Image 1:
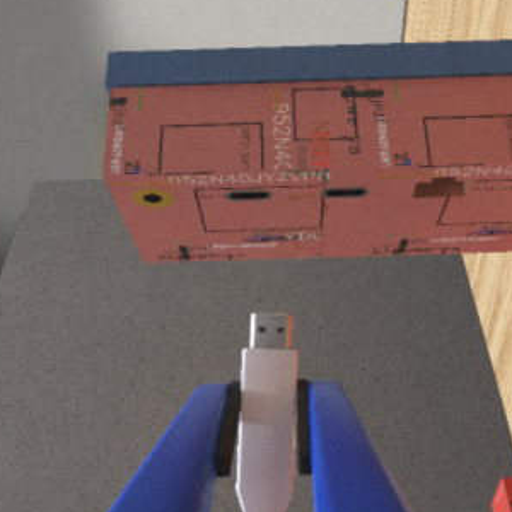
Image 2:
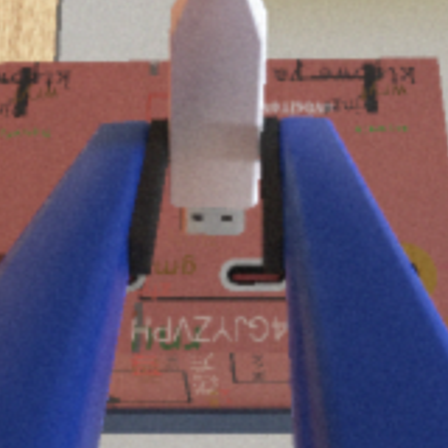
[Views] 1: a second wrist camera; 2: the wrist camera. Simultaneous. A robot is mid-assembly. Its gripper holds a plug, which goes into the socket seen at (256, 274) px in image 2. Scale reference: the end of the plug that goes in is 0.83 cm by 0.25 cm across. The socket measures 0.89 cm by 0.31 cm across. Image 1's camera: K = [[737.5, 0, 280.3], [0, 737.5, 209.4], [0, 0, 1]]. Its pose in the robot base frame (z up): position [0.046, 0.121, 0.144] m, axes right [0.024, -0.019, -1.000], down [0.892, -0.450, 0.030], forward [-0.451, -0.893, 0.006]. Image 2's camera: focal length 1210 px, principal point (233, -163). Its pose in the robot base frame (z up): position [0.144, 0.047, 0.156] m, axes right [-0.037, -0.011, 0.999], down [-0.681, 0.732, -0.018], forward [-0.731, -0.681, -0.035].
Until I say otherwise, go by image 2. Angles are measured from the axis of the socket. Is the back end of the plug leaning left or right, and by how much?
Right, 5.1°

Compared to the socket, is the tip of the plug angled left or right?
Left.

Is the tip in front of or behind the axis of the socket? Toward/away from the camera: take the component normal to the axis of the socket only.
in front

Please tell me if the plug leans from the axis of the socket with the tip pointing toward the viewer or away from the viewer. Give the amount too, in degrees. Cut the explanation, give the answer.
toward, 15.2 degrees
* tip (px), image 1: (272, 313)
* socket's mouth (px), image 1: (248, 195)
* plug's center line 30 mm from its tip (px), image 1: (266, 470)
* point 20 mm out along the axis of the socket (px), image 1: (249, 277)
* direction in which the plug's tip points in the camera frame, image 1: [0.04, -0.98, 0.19]
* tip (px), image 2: (211, 227)
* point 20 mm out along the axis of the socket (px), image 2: (252, 214)
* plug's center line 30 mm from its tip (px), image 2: (217, 47)
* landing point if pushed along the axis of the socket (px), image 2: (222, 322)
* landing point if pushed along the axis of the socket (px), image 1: (269, 179)
